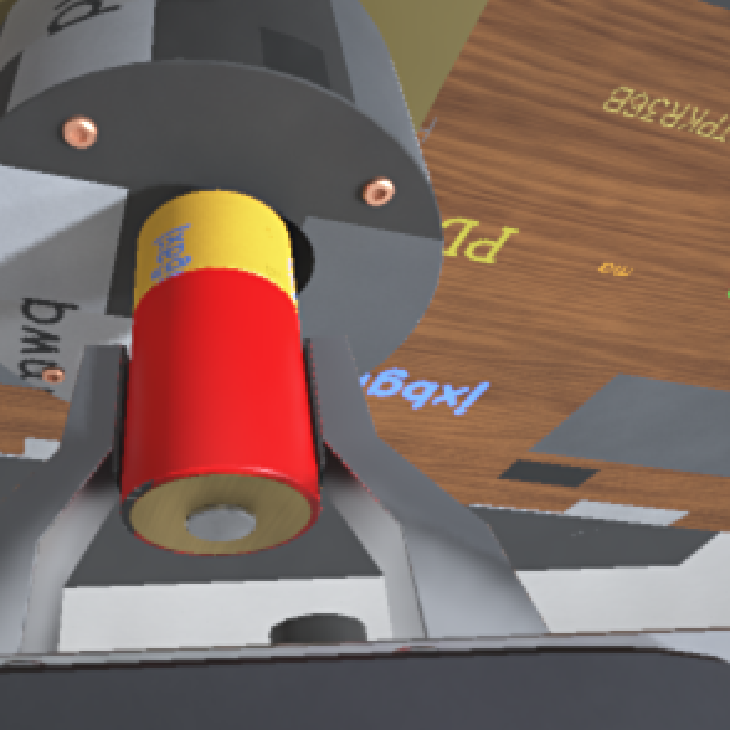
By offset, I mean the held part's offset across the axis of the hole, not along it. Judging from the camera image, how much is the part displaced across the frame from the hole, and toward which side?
4 mm toward the left
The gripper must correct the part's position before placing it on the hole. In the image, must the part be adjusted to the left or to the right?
To the right
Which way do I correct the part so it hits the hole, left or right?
right
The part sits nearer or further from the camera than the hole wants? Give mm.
Nearer, 11 mm.
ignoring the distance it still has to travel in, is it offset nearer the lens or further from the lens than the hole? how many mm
nearer the lens, 11 mm
